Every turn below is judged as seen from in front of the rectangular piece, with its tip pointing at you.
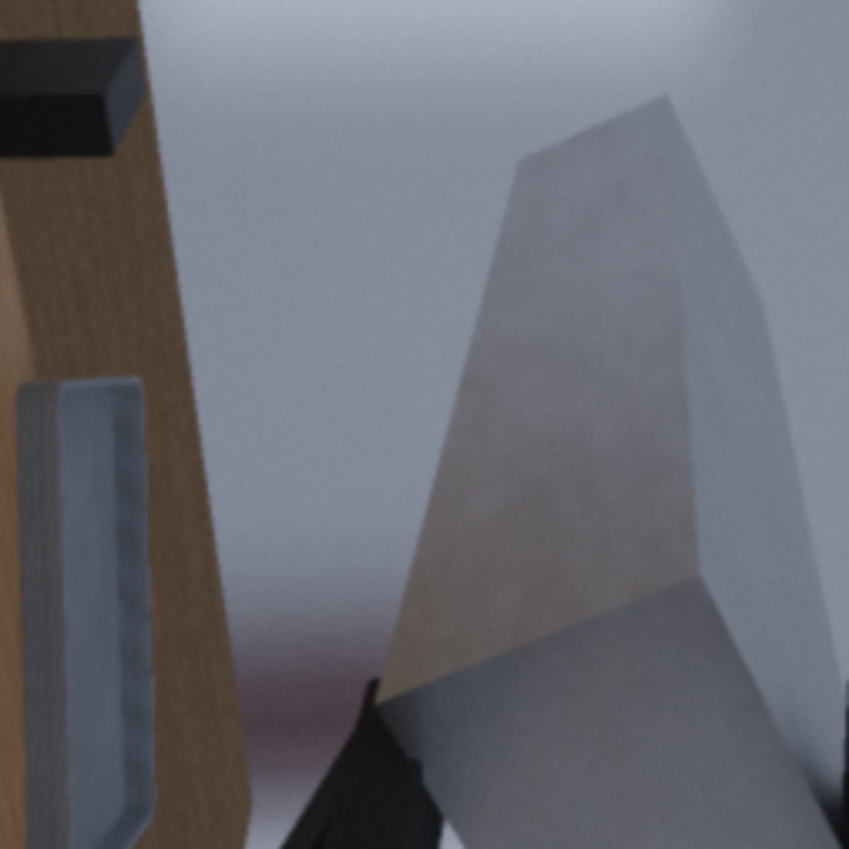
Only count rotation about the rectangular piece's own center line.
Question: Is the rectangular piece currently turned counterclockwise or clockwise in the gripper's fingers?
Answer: clockwise

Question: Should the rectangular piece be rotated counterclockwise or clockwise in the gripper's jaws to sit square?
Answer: counterclockwise
